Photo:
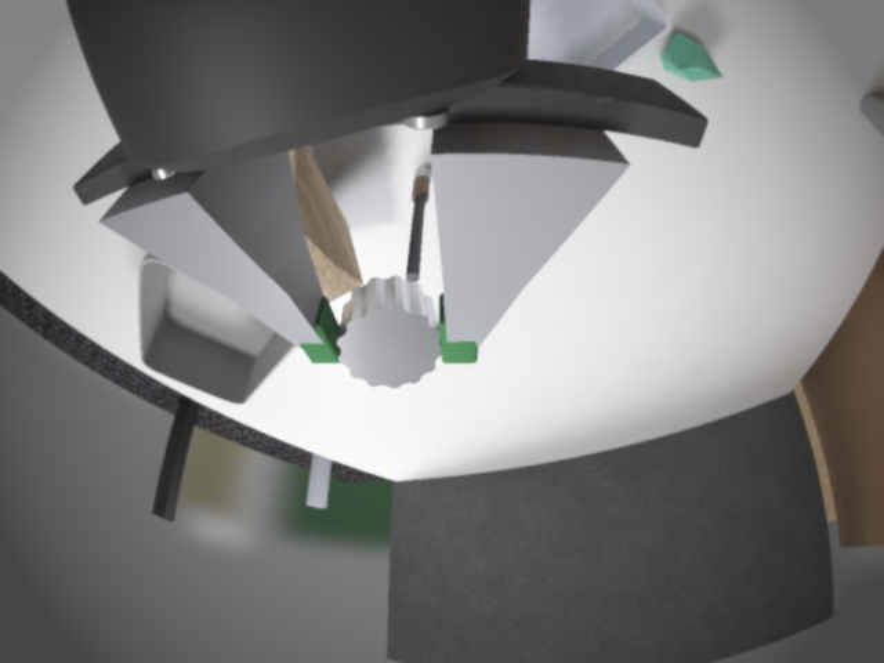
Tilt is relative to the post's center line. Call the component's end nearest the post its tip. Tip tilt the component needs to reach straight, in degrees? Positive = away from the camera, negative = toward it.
-18.6°
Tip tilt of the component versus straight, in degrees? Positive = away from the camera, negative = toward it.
+18.6°
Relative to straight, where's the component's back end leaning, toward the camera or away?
It's leaning toward the camera.
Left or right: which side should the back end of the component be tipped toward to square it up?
Left
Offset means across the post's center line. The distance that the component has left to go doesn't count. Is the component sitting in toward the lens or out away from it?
in
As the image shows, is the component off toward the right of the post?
No
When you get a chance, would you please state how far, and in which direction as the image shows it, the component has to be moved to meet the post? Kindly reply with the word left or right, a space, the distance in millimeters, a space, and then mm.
right 7.0 mm
